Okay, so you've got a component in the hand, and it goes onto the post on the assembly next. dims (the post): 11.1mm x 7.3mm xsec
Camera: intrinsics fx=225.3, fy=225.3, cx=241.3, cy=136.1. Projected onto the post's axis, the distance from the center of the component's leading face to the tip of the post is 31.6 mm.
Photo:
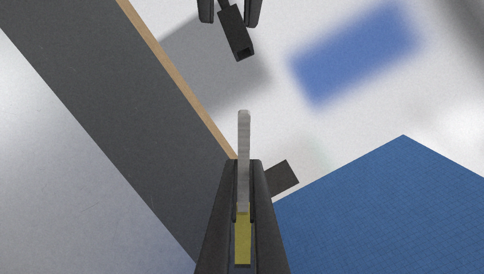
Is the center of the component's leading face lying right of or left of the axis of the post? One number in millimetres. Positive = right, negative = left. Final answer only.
-0.2

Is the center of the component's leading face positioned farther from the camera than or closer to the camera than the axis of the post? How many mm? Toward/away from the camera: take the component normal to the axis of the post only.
Hard to tell from this view: probably between 2.0 mm closer and 8.0 mm farther. A closer look or another angle would help.

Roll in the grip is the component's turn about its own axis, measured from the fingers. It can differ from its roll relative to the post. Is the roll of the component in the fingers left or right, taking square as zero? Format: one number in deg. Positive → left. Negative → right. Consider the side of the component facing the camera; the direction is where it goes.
23

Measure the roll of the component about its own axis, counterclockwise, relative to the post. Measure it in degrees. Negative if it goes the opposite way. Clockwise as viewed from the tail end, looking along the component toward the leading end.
-3

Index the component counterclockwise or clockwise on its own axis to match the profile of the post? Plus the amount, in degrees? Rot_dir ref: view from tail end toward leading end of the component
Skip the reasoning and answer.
3° counterclockwise

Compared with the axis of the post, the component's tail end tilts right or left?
Left

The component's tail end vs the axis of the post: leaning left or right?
Left

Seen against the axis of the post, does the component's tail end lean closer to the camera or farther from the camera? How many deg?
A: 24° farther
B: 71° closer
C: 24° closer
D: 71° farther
A

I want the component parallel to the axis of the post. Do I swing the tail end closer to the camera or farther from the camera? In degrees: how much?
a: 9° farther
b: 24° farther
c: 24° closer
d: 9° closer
c
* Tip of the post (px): [244, 111]
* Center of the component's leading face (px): [244, 53]
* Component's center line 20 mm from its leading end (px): [231, 21]
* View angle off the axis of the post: 76°
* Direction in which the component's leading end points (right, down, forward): [0.36, 0.93, -0.06]
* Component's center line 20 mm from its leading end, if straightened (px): [244, 13]
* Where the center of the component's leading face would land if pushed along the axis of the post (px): [243, 109]
